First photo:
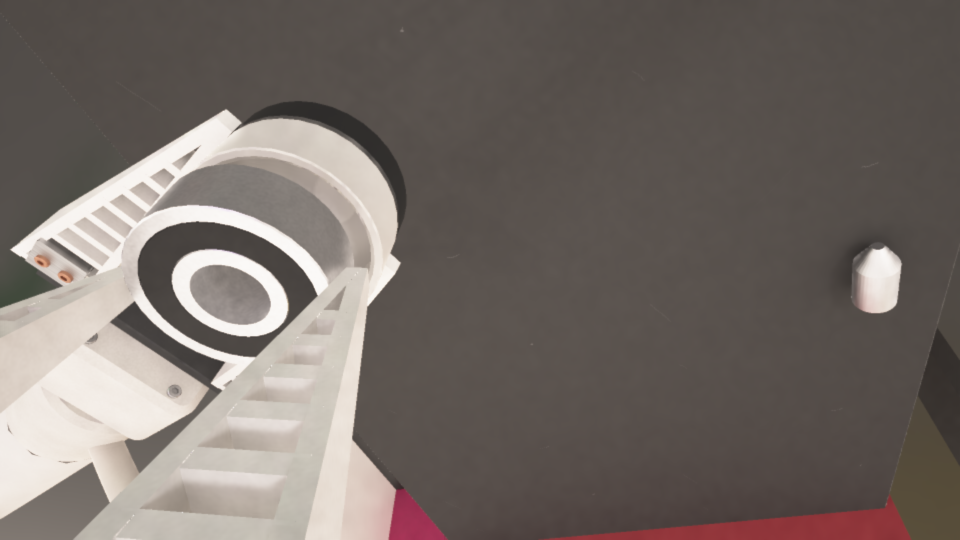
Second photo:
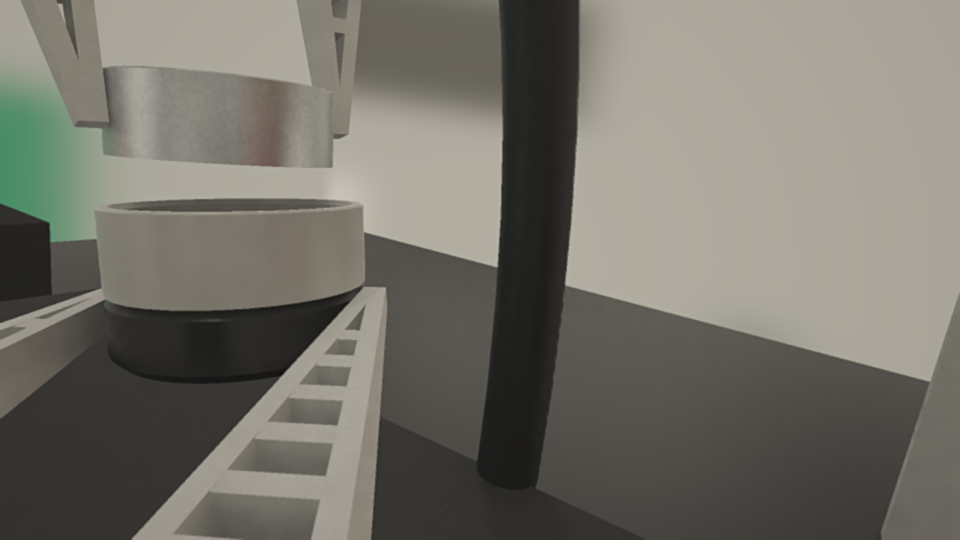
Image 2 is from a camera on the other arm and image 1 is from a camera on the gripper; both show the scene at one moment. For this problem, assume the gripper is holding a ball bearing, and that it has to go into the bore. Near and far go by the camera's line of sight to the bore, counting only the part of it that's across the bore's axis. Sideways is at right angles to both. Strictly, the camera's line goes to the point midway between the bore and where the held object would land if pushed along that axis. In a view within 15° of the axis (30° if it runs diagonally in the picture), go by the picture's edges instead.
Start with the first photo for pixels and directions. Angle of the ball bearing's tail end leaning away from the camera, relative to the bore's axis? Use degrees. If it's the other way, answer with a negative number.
1
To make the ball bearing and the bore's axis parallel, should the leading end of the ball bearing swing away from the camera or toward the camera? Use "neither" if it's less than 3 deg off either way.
neither
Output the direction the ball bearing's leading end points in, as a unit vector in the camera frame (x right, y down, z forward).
[0.07, -0.63, 0.77]
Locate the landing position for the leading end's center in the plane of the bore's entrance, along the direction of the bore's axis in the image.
(273, 229)
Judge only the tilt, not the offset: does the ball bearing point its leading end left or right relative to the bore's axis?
left
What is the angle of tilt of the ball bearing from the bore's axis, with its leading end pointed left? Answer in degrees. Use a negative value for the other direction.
3
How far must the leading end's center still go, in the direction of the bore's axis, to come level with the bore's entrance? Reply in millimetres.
8.8 mm
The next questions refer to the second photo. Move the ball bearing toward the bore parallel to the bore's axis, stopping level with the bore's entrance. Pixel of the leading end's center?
(228, 202)
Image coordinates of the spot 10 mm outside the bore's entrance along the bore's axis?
(236, 154)
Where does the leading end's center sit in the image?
(225, 160)
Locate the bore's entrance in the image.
(239, 203)
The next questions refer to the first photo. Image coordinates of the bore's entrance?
(279, 245)
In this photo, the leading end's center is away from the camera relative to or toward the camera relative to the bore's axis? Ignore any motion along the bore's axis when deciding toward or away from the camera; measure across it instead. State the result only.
toward
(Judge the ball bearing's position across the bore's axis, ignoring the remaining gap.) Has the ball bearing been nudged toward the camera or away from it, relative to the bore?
Toward it
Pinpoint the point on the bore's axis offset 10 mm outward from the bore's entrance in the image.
(262, 269)
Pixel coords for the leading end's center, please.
(257, 250)
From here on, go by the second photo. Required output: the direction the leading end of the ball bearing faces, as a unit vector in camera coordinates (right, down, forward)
[-0.07, 0.98, 0.19]
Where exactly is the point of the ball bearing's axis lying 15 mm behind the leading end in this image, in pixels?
(225, 85)
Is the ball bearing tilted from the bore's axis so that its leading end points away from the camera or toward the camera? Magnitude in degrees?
away, 2 deg
